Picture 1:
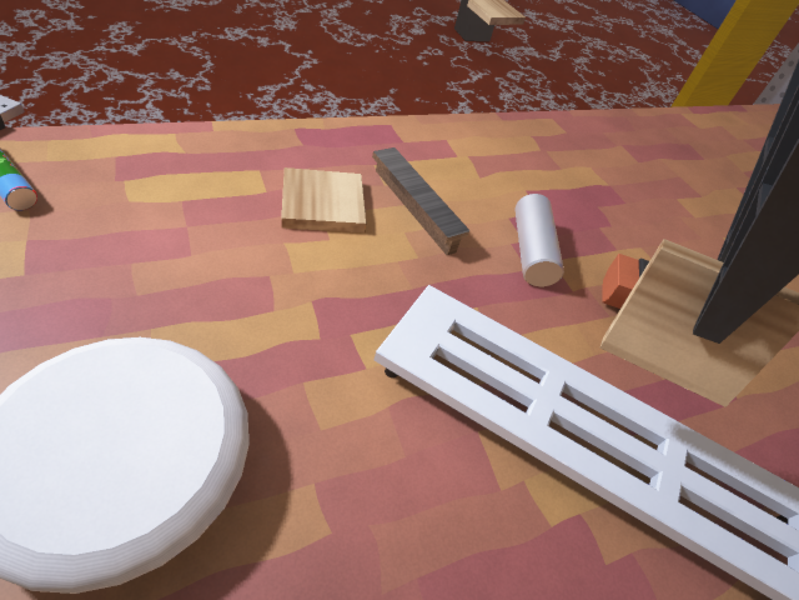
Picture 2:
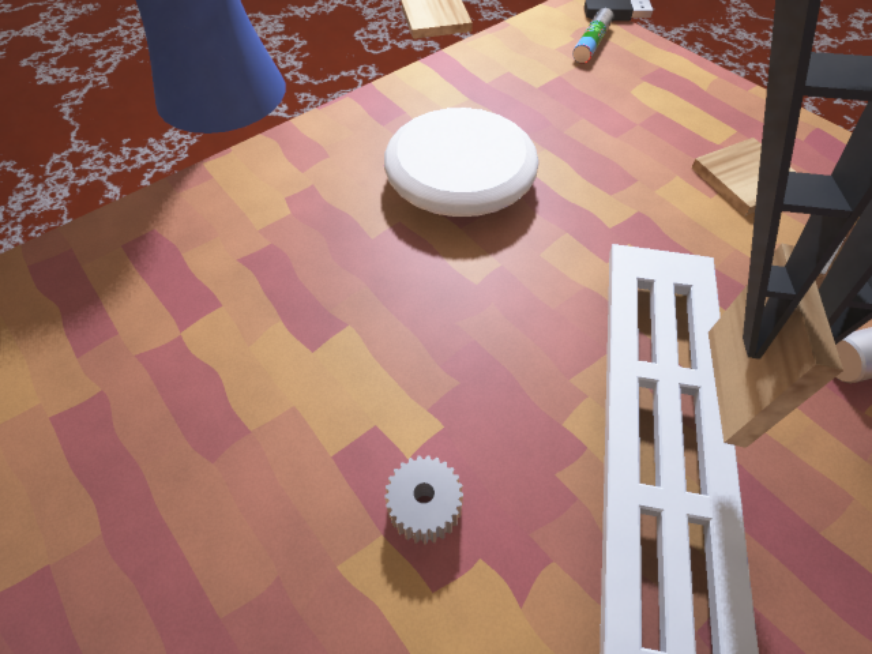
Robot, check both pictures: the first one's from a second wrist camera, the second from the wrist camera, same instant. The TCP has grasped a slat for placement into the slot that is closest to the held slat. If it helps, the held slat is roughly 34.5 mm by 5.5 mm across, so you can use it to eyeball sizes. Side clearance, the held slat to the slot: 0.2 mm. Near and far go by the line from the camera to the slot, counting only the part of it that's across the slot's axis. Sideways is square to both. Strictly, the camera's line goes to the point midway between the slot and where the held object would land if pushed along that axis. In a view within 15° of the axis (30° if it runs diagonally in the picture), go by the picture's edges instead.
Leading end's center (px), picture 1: (661, 370)
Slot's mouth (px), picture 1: (613, 416)
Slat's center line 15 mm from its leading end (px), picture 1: (690, 333)
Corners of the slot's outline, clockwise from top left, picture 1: (566, 382), (667, 438), (664, 453), (561, 395)
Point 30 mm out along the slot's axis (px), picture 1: (665, 365)
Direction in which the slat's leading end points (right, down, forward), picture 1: [-0.17, 0.74, 0.65]
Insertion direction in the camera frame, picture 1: [-0.18, 0.65, 0.74]
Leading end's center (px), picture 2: (725, 386)
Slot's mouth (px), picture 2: (693, 436)
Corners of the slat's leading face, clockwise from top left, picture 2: (707, 332), (726, 336), (745, 448), (723, 443)
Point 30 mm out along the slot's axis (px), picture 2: (736, 390)
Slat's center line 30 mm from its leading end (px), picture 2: (795, 315)
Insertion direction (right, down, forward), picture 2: [0.00, 0.57, 0.82]
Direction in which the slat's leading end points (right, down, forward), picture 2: [-0.11, 0.61, 0.79]
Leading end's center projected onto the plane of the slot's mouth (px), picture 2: (684, 432)
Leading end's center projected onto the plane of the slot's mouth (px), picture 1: (609, 421)
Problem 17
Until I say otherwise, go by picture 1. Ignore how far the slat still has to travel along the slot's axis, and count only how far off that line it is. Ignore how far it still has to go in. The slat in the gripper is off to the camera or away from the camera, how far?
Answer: To the camera, 2.9 mm.
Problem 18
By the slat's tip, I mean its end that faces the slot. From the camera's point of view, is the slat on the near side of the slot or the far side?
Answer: The near side.
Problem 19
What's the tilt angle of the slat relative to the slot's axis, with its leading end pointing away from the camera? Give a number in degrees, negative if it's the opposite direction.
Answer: -4
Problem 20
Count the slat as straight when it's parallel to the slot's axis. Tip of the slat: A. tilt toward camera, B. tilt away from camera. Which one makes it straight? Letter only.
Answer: B
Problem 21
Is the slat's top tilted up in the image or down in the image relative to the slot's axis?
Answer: Up
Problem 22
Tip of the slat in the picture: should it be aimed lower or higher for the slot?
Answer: higher
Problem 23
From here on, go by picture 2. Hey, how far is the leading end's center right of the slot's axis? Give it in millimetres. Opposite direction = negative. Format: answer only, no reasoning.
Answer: -2.7
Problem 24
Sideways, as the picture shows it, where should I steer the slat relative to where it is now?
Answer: Further right
